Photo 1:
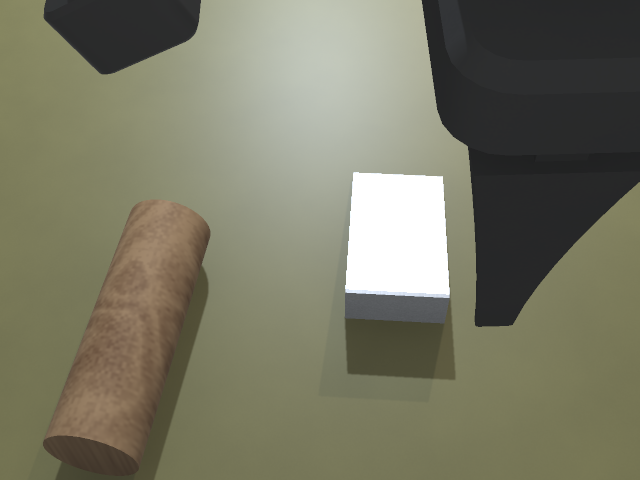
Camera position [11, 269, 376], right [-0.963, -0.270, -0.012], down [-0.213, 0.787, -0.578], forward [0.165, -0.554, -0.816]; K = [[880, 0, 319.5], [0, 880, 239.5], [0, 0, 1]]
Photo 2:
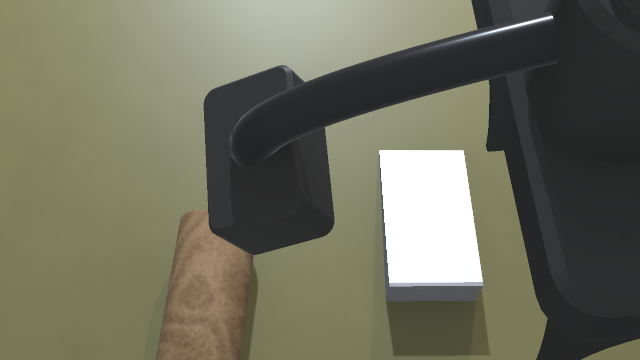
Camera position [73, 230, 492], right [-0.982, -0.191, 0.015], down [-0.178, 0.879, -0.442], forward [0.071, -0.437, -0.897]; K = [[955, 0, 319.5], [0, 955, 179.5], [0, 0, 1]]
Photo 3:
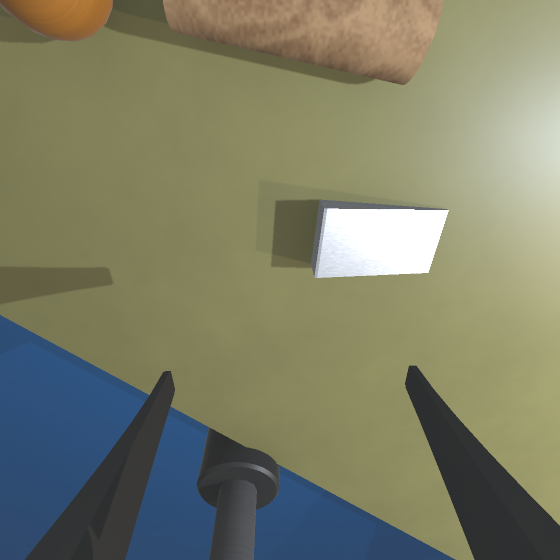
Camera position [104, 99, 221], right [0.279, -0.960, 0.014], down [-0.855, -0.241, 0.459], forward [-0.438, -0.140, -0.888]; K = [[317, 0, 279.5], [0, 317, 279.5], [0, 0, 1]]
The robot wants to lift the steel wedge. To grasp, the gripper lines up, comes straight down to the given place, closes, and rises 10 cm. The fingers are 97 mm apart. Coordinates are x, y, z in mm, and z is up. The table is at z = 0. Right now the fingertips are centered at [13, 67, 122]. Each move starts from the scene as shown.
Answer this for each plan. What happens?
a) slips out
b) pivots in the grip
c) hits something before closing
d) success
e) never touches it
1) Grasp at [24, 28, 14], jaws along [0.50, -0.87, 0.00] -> a
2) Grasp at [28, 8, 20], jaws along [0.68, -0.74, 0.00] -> e
